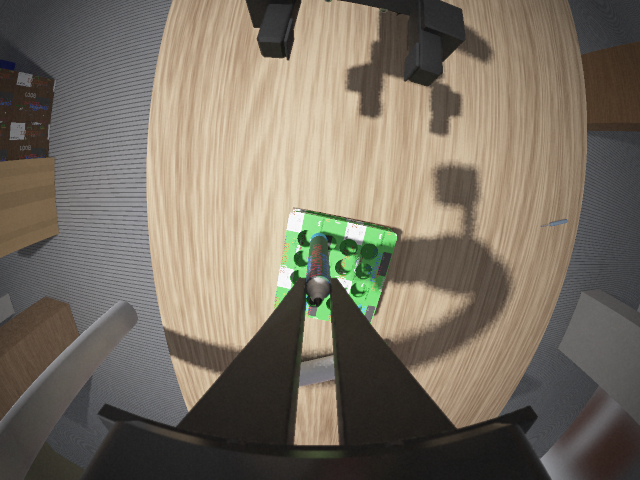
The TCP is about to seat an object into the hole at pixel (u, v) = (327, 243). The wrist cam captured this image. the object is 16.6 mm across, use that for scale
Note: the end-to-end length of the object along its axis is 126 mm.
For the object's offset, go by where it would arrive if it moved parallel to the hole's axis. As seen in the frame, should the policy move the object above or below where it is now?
Below

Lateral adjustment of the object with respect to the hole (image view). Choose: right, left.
Right

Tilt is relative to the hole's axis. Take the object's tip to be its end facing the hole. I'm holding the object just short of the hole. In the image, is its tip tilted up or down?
Up

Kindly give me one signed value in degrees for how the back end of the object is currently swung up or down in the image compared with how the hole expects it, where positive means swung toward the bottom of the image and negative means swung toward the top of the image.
+2°

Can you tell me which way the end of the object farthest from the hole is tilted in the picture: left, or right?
Right

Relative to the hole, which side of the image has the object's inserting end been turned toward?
Left

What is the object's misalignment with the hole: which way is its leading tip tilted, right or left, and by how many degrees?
Left, 2 degrees
